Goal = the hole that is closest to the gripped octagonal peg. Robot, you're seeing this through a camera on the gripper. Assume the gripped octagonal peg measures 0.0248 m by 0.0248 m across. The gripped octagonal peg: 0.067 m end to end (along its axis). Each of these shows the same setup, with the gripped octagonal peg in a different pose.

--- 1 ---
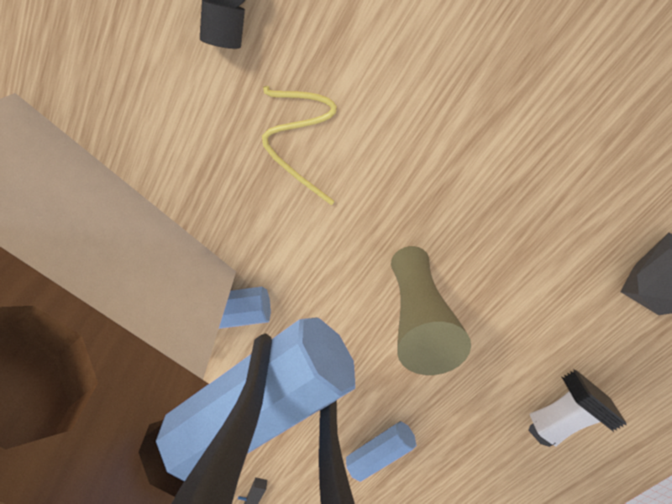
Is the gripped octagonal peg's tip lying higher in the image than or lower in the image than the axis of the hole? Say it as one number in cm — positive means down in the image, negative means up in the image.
0.00
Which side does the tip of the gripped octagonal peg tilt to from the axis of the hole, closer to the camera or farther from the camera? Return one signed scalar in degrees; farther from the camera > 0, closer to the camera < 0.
0
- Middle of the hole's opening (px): (174, 454)
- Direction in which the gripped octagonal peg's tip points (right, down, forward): [-0.74, 0.57, 0.35]

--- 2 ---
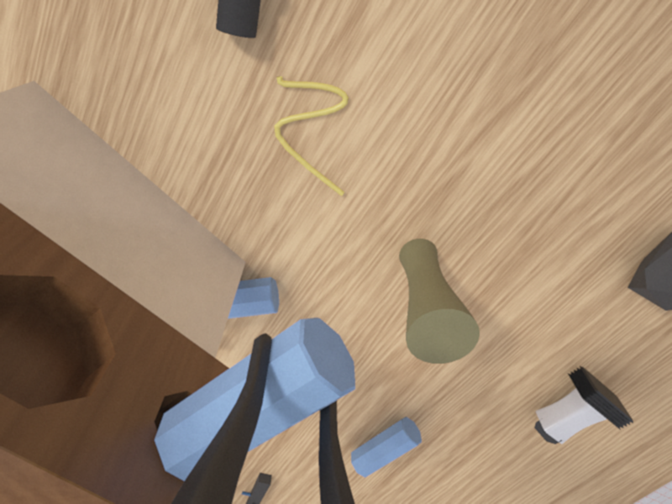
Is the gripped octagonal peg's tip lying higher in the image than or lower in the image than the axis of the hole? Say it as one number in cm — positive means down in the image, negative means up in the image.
0.47
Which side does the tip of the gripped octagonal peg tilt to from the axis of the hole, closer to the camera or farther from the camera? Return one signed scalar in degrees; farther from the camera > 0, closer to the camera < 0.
0
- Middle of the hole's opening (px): (188, 426)
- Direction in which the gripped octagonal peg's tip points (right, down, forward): [-0.75, 0.56, 0.34]

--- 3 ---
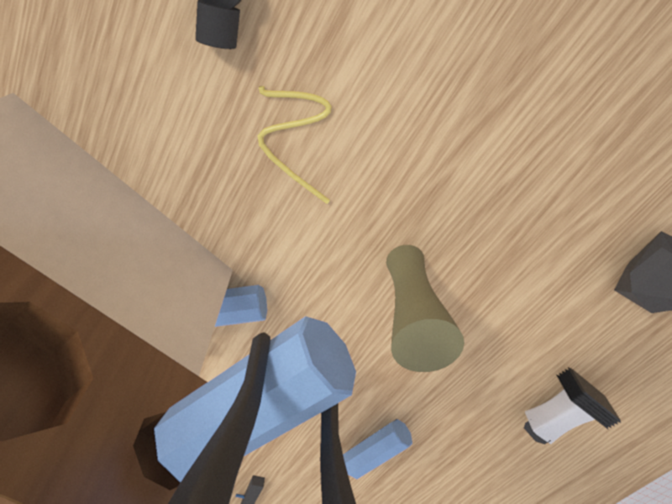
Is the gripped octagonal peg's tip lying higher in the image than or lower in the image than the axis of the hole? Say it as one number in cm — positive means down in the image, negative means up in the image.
0.17
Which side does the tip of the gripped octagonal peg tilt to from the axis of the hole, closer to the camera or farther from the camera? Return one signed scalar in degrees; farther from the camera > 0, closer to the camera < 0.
-1
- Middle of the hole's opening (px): (168, 448)
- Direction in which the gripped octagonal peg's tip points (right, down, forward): [-0.76, 0.55, 0.34]
